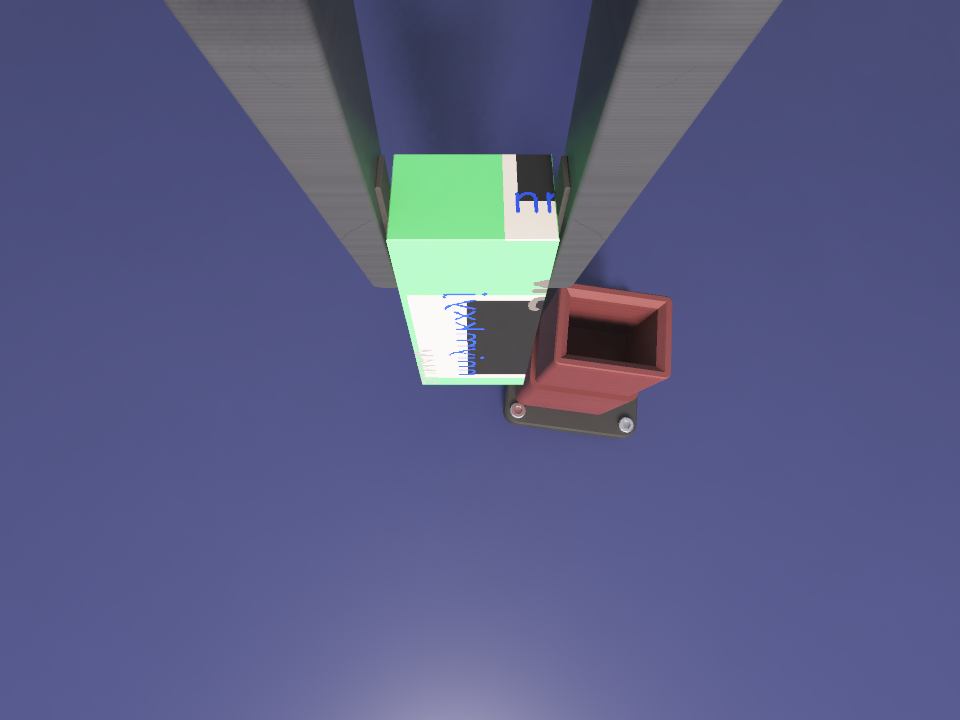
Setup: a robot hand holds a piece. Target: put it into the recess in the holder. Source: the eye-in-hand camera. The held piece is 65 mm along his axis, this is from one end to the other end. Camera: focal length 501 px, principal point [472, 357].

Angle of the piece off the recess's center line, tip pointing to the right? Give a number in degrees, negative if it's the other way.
4
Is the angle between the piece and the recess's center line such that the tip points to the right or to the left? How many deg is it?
right, 4°
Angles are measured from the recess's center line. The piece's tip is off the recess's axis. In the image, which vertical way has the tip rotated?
Down
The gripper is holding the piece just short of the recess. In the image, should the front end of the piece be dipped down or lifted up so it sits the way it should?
up
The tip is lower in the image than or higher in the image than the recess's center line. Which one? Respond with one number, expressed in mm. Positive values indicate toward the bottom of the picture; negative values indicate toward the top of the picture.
11.2
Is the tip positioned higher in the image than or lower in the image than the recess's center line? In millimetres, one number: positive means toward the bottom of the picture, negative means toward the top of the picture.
11.2
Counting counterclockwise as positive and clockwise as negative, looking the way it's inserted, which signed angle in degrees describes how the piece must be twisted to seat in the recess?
-7°
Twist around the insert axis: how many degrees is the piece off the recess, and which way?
7°, counterclockwise
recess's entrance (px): [614, 329]
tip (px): [472, 354]
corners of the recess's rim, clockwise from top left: [572, 294], [660, 306], [658, 365], [567, 352]
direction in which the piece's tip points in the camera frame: [0.00, 0.41, 0.91]
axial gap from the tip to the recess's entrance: 8.9 mm
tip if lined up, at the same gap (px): [625, 320]
